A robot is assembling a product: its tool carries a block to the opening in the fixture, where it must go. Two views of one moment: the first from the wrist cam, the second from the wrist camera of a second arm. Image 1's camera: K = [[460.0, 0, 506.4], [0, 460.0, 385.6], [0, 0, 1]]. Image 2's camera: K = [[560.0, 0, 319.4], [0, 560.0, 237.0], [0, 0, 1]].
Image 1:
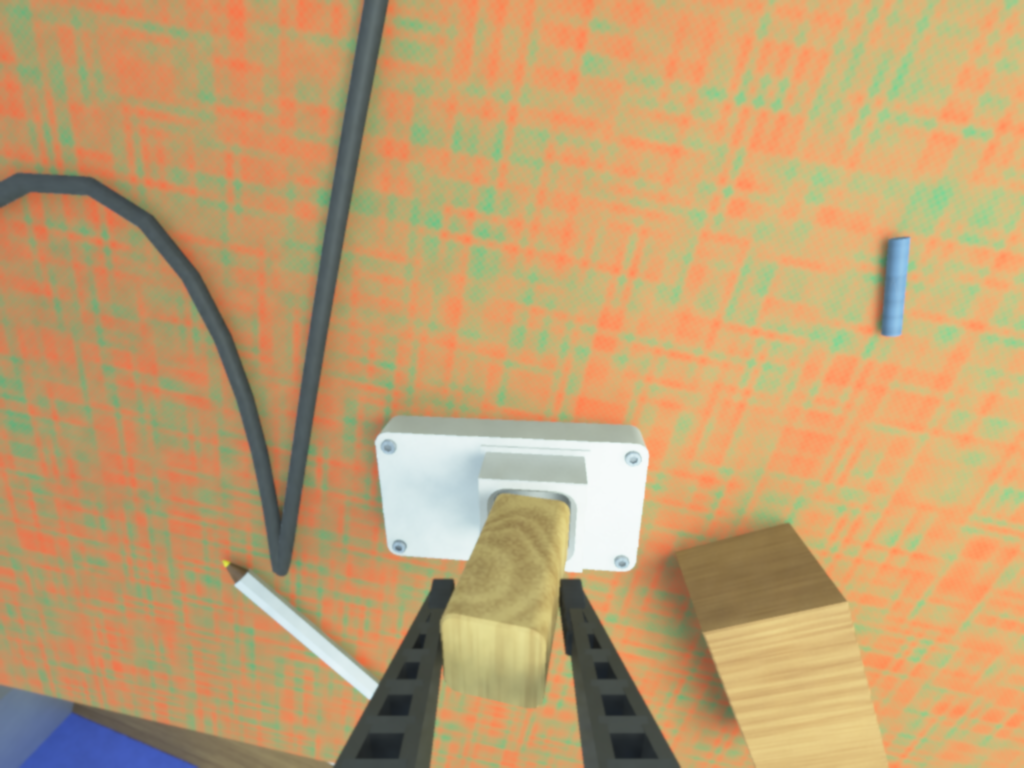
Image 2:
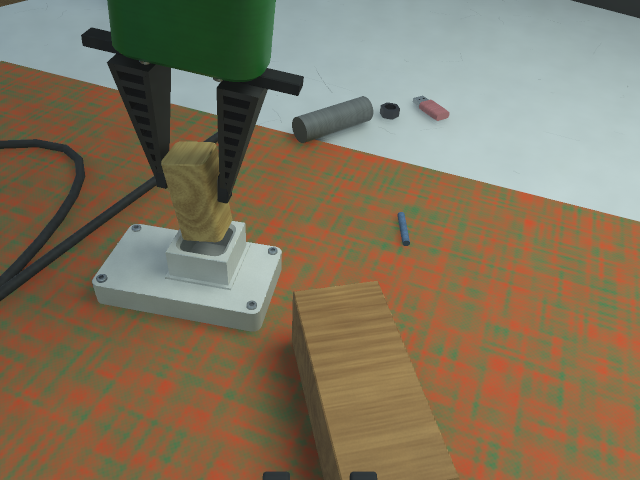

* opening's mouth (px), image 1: (531, 527)
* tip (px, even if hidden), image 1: (531, 527)
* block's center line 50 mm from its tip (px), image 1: (493, 657)
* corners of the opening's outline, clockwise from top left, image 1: (492, 492), (572, 497), (568, 560), (493, 555)
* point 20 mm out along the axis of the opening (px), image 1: (527, 570)
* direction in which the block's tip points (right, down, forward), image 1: [0.23, -0.33, 0.92]
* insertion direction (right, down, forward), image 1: [0.10, -0.36, 0.93]
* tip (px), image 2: (208, 229)
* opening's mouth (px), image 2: (206, 236)
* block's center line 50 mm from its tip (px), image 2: (189, 155)
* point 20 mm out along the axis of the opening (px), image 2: (203, 210)
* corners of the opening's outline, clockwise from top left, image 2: (193, 219), (234, 226), (220, 255), (176, 247)
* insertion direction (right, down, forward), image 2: [-0.05, 0.75, 0.66]
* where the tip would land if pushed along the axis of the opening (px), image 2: (208, 233)
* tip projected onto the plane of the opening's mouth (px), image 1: (532, 520)
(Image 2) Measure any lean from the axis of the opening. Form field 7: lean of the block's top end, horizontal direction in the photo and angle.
Left, 6°
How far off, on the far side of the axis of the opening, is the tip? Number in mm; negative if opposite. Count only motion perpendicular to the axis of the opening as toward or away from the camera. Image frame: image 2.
3
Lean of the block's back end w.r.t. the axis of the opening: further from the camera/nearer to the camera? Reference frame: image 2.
further
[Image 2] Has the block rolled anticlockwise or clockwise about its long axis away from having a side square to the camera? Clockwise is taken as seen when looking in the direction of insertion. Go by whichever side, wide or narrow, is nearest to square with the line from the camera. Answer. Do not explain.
clockwise
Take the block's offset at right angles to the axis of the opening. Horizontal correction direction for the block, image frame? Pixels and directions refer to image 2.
left
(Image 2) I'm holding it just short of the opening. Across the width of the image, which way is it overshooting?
To the right.
